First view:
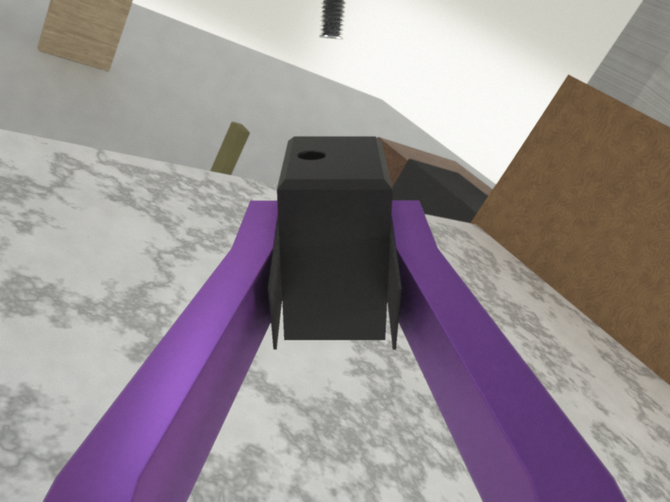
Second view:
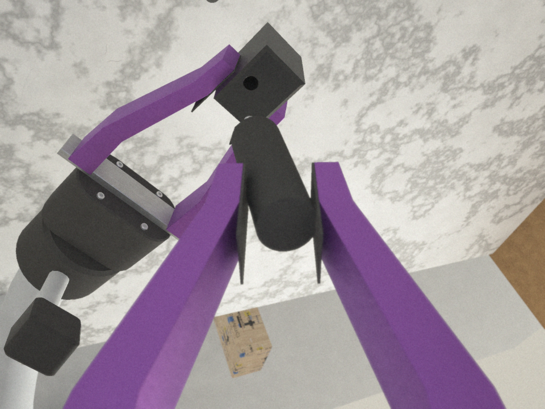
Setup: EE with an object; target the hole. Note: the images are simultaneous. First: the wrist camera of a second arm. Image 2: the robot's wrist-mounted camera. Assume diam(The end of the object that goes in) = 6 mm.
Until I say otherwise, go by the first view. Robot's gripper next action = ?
Swing the object's rear end 5 degrees left and 10 degrees towards the camera, pivoting on its tip. Shift the object 0.51 cm left and 0.47 cm away from the camera. Then slide it straight in.
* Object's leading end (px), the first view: [331, 38]
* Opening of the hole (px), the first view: [311, 155]
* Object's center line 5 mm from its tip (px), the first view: [332, 15]
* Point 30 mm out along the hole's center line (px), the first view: [309, 35]
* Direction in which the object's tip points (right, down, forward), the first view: [-0.08, 0.95, 0.31]
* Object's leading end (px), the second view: [249, 121]
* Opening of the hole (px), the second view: [250, 83]
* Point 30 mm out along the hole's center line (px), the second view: [248, 107]
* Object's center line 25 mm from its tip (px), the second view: [257, 143]
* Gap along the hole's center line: 2.98 cm
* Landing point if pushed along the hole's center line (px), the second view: [252, 96]
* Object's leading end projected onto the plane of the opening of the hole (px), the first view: [331, 160]

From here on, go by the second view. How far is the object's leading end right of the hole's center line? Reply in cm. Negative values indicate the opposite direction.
0.14

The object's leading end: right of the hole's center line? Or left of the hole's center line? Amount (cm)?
0.14 cm right
